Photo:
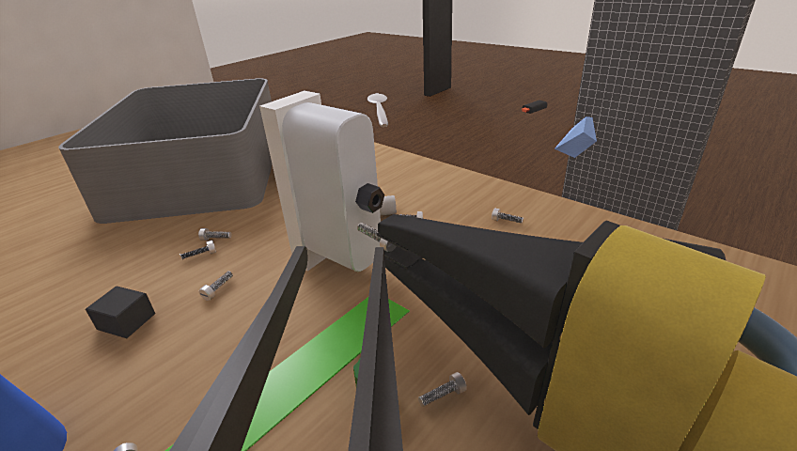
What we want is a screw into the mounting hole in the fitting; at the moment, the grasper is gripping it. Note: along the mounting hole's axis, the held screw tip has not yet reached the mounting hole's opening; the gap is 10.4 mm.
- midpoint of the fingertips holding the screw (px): (385, 238)
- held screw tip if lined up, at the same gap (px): (391, 205)
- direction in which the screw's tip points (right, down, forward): [-0.73, -0.36, 0.58]
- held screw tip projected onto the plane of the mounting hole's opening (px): (345, 220)
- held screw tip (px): (360, 226)
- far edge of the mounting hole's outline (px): (379, 201)
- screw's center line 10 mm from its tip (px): (373, 233)
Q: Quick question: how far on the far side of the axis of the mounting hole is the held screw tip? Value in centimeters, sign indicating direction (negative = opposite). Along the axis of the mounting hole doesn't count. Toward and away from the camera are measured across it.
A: -2.02
